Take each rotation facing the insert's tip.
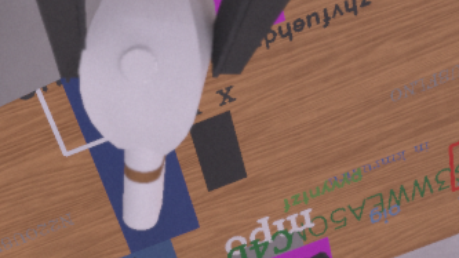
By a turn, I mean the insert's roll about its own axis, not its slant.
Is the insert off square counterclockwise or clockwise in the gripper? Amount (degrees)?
counterclockwise, 15°
